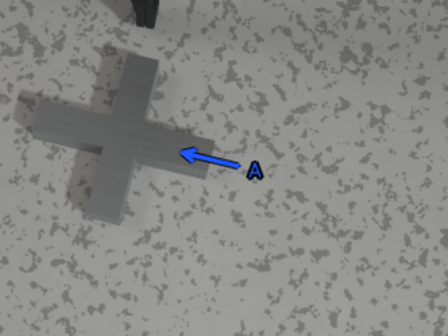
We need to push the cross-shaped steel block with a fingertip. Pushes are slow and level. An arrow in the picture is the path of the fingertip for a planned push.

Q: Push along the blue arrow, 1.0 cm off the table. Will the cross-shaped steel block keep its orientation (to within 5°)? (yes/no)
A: yes
